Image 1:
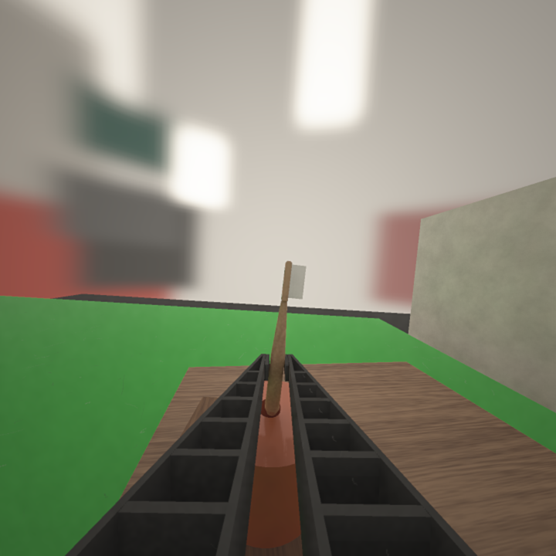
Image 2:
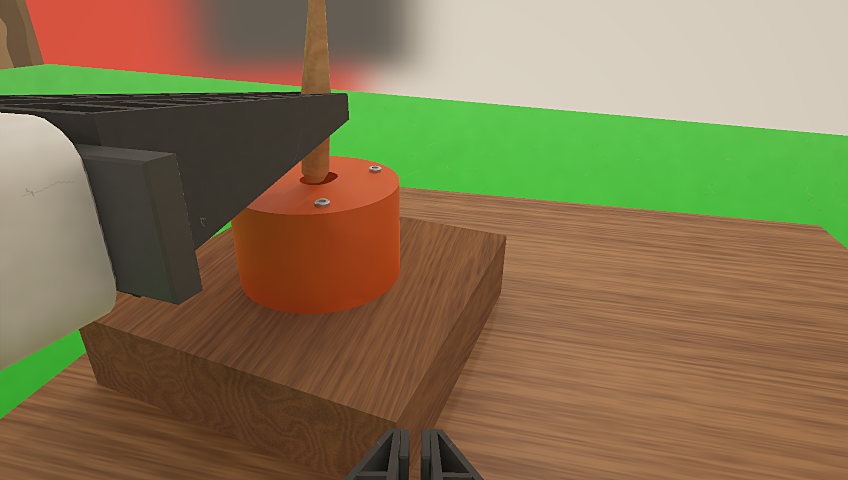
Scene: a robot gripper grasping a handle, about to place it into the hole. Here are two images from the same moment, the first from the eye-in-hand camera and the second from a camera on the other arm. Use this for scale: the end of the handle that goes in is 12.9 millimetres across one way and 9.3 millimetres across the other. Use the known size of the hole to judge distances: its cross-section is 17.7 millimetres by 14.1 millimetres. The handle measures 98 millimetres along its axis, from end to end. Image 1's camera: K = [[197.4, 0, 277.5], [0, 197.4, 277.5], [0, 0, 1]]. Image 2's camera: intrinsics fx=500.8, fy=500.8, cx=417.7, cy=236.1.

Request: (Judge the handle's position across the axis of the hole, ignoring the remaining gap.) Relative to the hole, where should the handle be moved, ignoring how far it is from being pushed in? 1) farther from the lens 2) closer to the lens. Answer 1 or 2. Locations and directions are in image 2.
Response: 1
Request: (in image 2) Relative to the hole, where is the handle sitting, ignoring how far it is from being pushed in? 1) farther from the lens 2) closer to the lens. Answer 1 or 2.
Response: 2
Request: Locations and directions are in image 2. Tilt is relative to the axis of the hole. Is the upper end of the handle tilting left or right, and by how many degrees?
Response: Right, 5 degrees
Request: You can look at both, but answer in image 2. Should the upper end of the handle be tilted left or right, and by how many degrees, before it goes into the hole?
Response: Left, 5 degrees
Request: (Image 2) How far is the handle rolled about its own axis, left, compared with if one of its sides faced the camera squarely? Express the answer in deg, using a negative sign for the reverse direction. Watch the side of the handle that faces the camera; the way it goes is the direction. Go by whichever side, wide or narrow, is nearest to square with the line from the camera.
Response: 33
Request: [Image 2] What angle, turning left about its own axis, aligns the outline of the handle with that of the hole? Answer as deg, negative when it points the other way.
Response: 0
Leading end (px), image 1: [271, 411]
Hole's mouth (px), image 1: [270, 407]
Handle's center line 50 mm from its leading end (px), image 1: [280, 334]
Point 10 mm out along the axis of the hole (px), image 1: [270, 393]
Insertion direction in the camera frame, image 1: [-0.06, 1.00, 0.07]
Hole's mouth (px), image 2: [318, 178]
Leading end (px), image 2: [315, 180]
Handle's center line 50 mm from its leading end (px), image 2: [316, 52]
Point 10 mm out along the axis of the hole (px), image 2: [317, 155]
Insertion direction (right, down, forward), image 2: [-0.01, 0.90, 0.44]
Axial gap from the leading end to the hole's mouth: 0.5 mm
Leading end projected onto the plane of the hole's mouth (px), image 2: [315, 181]
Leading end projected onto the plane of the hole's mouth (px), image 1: [271, 412]
